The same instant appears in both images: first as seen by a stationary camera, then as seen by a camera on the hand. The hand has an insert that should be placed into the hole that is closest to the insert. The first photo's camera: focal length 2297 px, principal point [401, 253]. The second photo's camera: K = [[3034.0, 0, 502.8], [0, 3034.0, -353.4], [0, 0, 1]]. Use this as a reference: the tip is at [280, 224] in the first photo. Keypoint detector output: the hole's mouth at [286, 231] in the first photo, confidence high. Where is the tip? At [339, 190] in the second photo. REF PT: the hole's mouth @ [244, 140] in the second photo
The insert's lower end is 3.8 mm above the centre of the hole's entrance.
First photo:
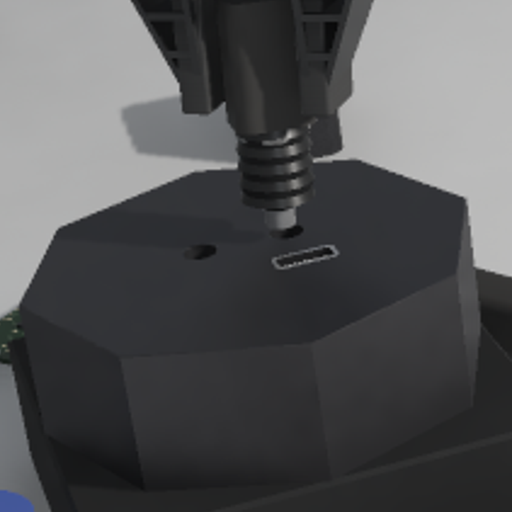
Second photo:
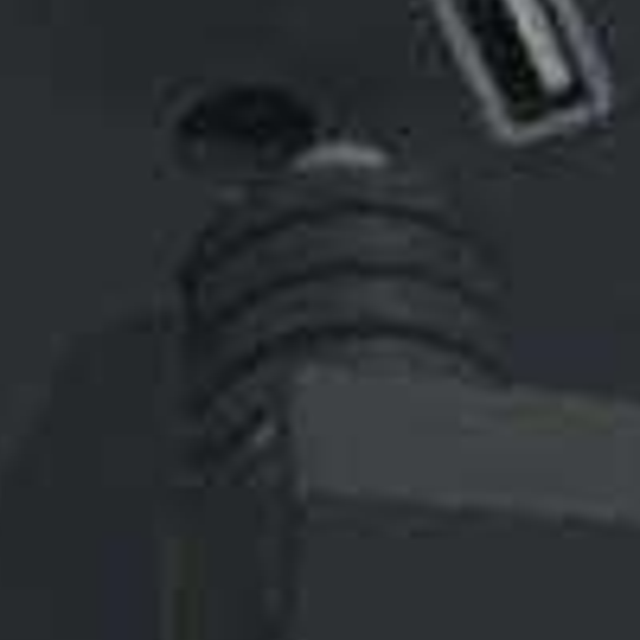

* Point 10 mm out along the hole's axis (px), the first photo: [280, 189]
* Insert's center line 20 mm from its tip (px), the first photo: [272, 136]
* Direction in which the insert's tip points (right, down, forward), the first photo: [0.07, 0.93, 0.35]
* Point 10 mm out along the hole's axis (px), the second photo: [266, 287]
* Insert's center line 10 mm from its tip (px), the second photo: [349, 336]
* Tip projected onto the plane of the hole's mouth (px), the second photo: [329, 137]
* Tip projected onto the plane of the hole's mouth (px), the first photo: [283, 239]
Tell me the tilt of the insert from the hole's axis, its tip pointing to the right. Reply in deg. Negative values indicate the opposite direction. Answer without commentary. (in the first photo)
-3
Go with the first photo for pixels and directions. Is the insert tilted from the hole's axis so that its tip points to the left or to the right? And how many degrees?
3° left
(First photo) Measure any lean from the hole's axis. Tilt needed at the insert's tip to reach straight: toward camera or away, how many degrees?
Away, 4°
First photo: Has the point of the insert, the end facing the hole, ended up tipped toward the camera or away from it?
Toward the camera
